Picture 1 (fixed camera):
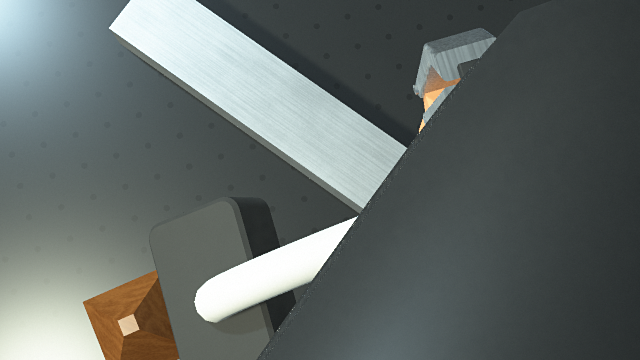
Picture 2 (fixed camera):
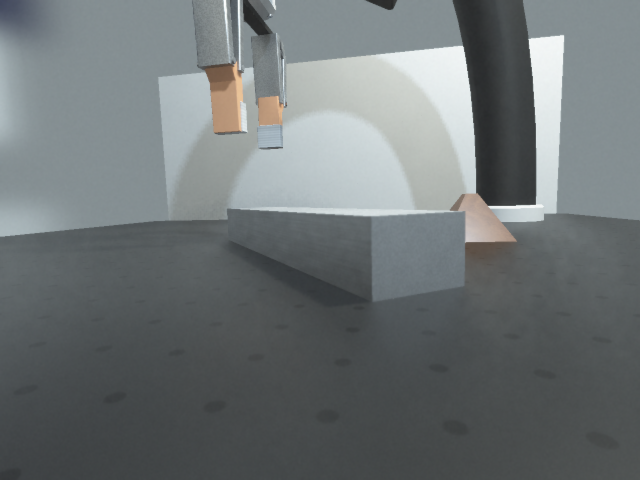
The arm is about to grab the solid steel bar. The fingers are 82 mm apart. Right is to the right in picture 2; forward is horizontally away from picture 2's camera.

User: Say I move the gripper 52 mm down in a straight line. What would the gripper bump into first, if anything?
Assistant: Nothing
